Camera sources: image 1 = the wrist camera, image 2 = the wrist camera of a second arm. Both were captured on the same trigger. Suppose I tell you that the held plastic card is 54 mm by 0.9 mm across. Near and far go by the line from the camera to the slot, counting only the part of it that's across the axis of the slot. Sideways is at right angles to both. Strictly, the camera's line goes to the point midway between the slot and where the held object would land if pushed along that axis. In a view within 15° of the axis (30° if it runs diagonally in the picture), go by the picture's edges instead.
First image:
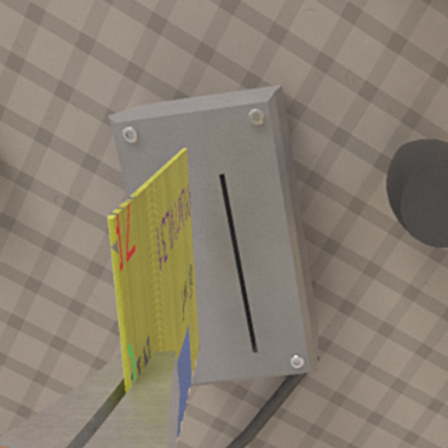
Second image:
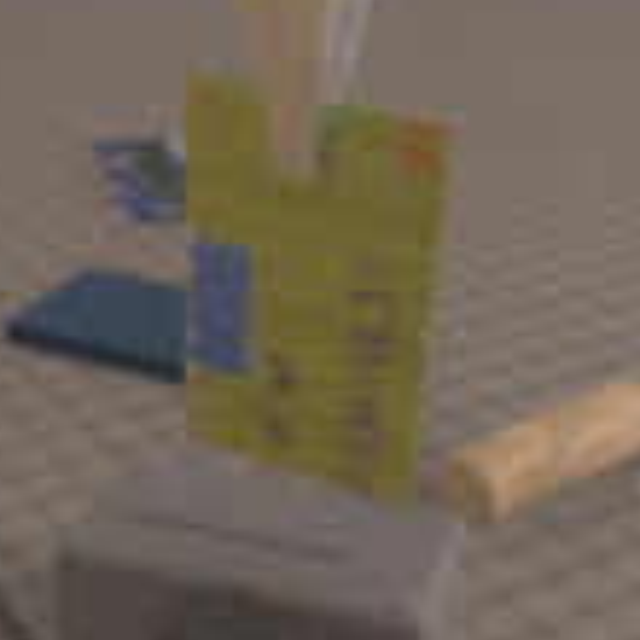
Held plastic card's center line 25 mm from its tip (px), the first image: (180, 279)
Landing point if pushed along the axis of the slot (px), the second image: (293, 524)
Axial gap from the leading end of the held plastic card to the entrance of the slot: 13.7 mm
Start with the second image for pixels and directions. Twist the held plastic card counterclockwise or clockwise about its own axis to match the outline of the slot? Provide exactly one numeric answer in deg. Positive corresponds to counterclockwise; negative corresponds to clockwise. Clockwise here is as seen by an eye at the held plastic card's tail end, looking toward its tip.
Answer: 8
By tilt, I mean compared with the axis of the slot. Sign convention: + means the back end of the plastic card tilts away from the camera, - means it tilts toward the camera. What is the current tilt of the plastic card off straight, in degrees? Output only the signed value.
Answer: -6
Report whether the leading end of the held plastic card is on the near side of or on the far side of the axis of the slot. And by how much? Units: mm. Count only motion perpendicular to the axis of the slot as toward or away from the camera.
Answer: 5.8 mm to the far side
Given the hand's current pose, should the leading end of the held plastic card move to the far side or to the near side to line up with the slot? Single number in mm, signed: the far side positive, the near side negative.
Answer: -5.8
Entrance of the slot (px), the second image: (237, 536)
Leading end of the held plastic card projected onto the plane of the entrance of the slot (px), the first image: (201, 238)
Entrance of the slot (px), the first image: (239, 267)
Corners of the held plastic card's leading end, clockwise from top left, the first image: (183, 153), (187, 153), (199, 342), (196, 342)
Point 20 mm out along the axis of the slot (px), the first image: (230, 292)
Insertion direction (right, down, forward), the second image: [-0.02, 0.84, 0.54]
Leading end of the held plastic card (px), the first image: (192, 252)
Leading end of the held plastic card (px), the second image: (296, 472)
